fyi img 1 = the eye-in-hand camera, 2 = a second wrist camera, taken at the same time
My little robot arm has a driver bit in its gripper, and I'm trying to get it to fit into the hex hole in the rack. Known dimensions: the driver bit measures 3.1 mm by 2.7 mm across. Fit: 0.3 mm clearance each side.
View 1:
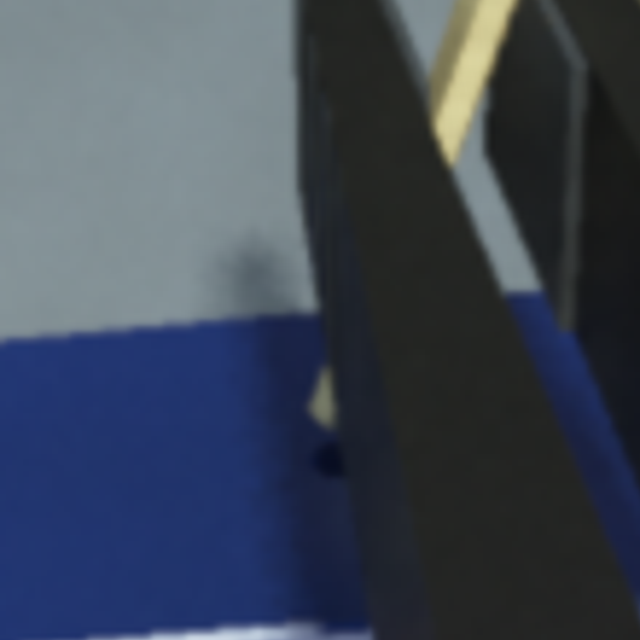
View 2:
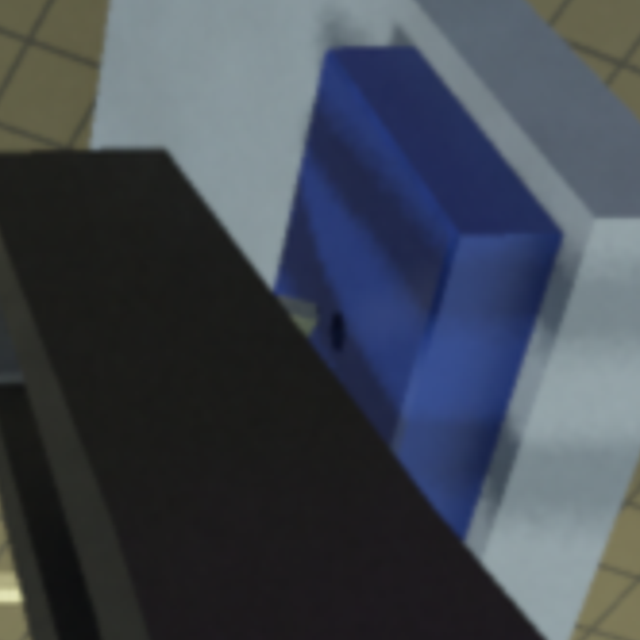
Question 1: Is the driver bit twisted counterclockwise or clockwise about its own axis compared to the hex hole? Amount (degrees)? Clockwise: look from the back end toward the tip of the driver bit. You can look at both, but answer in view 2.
Unclear from this view: probably between 10° clockwise and 20° counterclockwise. A closer look or another angle would help.
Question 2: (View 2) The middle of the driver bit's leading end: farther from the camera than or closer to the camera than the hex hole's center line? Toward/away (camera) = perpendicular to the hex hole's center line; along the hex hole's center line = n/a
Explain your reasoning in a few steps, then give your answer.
View 2: tip at (309, 320), hex hole at (337, 331)
View 1: tip at (335, 417), hex hole at (338, 459)
Let g be the gap along the axis, d the offset away from view 2's camera, and s the offset downward in view 2
s ≈ -1.0 mm
In view 2 it looks 2.1 mm out along the axis: 0.94 g + 0.35 d = 2.1
In view 1 it looks -0.2 mm across the axis (right is positive): -0.69 d - 0.73 s = -0.2
Solving: g = 1.7 mm, d = 1.3 mm
Final answer: Farther
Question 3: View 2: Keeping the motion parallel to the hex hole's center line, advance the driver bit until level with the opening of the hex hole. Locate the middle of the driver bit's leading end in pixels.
(331, 319)
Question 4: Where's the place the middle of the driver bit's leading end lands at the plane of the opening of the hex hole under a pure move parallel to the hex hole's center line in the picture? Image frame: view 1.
(335, 442)
